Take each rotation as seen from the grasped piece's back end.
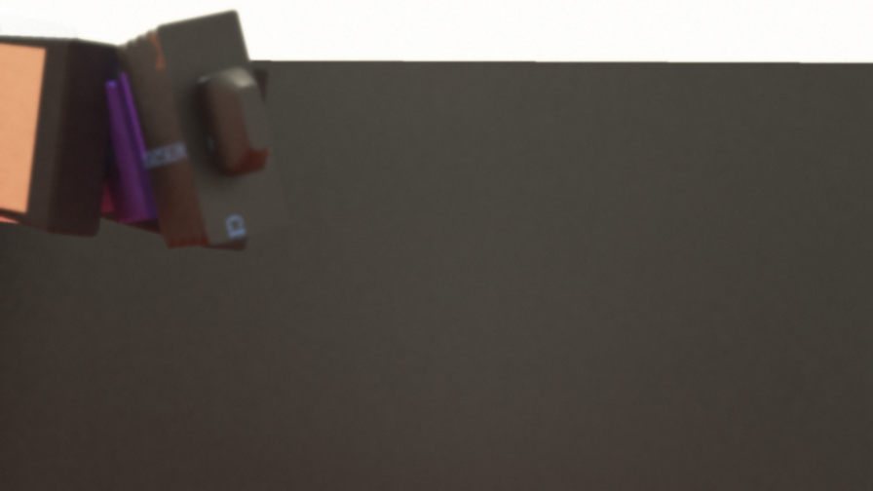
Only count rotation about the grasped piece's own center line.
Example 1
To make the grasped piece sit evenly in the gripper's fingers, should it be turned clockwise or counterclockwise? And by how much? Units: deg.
counterclockwise, 19°
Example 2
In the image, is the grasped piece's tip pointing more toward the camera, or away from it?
toward
